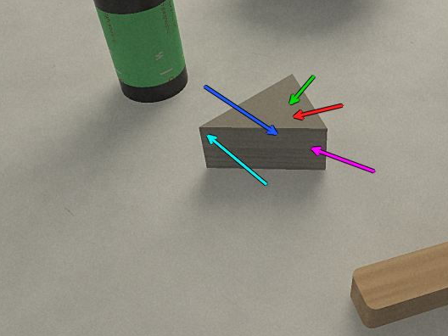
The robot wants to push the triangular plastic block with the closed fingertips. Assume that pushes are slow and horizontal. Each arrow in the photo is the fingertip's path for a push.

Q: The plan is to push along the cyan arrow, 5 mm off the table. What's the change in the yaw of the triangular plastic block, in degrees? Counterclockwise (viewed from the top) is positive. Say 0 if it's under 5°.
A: -36
